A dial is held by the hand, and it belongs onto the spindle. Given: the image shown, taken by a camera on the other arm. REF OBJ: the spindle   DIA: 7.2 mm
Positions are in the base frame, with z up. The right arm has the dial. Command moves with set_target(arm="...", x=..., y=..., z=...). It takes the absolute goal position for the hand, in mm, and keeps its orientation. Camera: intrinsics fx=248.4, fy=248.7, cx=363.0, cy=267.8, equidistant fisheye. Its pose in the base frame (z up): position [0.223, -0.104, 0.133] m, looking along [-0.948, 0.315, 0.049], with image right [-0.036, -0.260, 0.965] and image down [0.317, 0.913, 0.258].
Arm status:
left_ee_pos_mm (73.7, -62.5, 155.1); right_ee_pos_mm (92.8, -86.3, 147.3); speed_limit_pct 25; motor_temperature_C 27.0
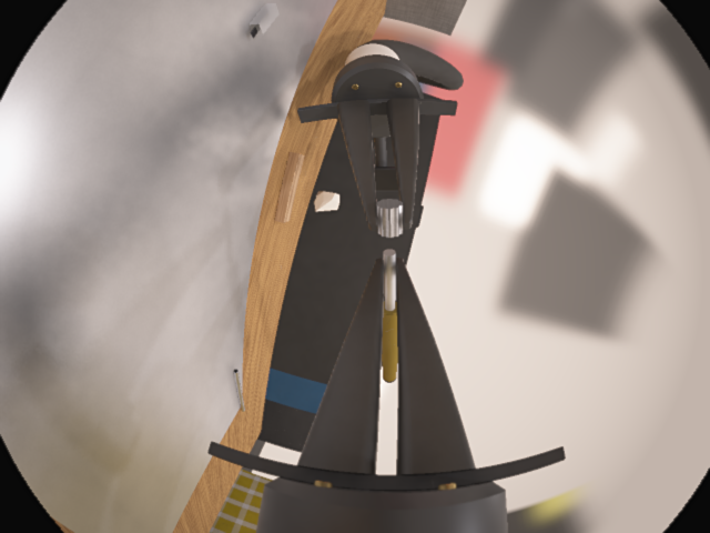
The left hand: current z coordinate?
155.1 mm
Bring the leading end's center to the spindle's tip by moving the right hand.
set_target(arm="right", x=89.6, y=-73.6, z=150.9)
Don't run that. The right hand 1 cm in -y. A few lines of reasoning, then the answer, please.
Now at (92.8, -86.3, 147.3)
Move by (0.0, -10.0, 0.0)
x: 92.8 + 0.0 = 92.8
y: -86.3 - 10.0 = -96.3
z: 147.3 + 0.0 = 147.3
So: set_target(arm="right", x=92.8, y=-96.3, z=147.3)
